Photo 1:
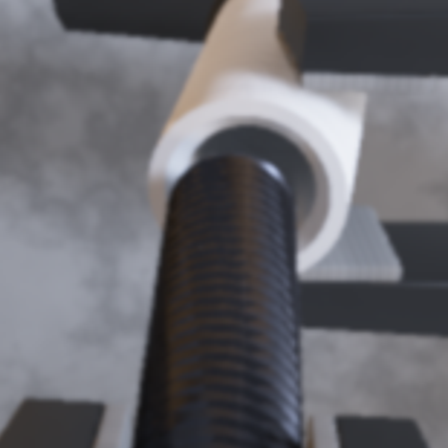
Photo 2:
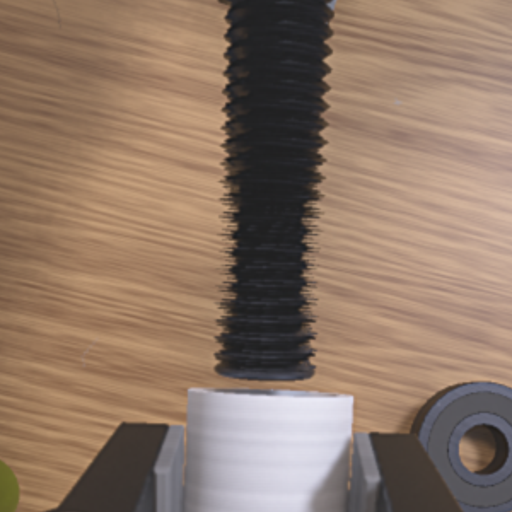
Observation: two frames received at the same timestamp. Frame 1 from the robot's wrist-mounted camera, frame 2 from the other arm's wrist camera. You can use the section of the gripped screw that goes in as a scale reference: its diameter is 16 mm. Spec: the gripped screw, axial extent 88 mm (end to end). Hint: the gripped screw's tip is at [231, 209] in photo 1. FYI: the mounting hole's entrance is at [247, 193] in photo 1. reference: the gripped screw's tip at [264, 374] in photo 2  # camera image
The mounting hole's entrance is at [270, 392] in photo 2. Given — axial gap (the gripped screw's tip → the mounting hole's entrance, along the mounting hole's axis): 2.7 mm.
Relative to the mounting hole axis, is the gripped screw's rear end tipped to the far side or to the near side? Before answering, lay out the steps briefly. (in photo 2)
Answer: If it were straight, the gripped screw would be seen about 89° from end-on
It's seen about 82° from end-on
Its rear end leans 89 - 82 = 7° to the near side, so its tip points to the far side
=> near side
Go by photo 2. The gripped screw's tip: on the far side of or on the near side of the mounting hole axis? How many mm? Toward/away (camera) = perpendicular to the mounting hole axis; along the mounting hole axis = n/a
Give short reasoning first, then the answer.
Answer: Photo 2: tip at [264, 374], mounting hole at [270, 392]
Photo 1: tip at [231, 209], mounting hole at [247, 193]
Let g be the gap along the axis, d the offset away from photo 2's camera, and s the offset to the right in photo 2
s ≈ -1.1 mm
In photo 2 it looks 2.7 mm out along the axis: 1.0 g + 0.04 d = 2.7
In photo 1 it looks -1.4 mm across the axis (right is positive): -0.98 d - 0.18 s = -1.4
Solving: g = 2.6 mm, d = 1.6 mm
=> 1.6 mm to the far side
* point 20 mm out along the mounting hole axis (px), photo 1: [223, 271]
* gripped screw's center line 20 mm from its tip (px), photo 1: [226, 291]
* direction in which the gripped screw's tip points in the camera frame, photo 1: [0.01, -0.51, 0.86]
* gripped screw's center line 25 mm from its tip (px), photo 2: [271, 206]
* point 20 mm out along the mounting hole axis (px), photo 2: [276, 258]
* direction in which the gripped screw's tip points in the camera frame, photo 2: [-0.05, 0.99, 0.13]
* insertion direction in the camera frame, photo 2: [-0.04, 1.00, 0.01]
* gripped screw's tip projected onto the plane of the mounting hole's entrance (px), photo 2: [263, 391]
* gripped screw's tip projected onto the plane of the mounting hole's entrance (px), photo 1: [234, 199]
